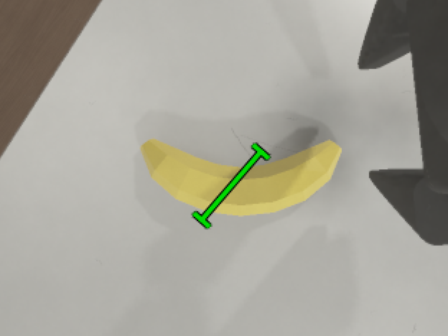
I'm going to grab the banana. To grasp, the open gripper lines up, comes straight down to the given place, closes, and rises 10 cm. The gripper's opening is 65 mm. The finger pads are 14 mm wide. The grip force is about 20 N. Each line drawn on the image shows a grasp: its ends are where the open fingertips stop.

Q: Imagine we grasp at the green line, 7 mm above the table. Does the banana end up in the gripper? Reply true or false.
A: true
